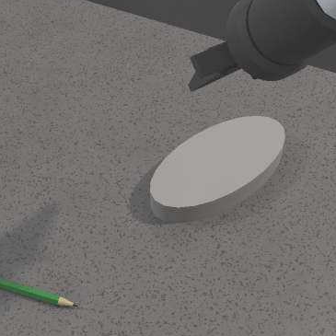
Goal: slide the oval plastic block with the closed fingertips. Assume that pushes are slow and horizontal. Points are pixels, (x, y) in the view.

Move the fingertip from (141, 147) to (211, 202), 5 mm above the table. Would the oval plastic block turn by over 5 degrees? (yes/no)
yes
